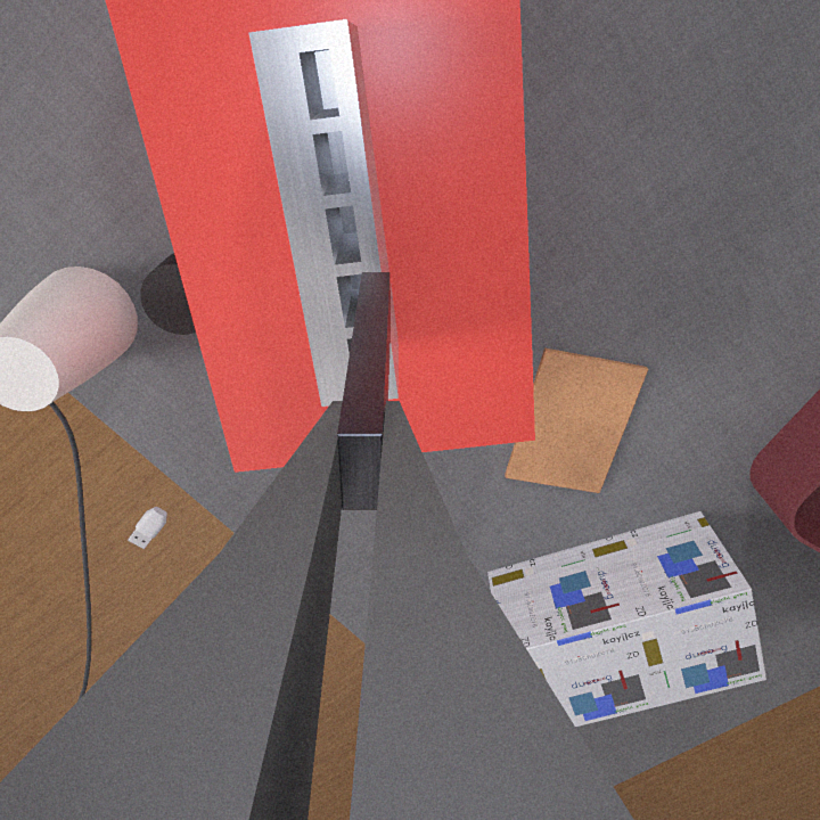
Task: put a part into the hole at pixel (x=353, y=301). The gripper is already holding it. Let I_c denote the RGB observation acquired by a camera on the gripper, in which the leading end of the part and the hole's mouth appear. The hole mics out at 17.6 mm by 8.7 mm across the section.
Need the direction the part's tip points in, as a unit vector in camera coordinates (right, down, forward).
[-0.01, -0.51, 0.86]
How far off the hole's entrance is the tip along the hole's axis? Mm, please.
30 mm
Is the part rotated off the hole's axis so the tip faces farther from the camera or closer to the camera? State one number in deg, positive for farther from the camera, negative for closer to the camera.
-3
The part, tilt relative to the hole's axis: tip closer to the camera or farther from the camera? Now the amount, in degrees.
3° closer
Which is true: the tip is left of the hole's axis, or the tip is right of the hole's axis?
right
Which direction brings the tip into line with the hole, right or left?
left
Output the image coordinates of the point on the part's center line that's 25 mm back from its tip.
(373, 337)
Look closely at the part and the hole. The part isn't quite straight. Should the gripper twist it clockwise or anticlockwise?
anticlockwise
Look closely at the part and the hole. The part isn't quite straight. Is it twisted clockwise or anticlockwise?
clockwise
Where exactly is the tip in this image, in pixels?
(376, 300)
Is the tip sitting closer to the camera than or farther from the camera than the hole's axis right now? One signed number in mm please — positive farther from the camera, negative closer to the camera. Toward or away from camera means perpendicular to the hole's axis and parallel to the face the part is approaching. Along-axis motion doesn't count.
-11
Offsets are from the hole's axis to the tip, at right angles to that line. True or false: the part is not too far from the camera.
True
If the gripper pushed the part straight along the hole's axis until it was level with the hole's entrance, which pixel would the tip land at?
(379, 270)
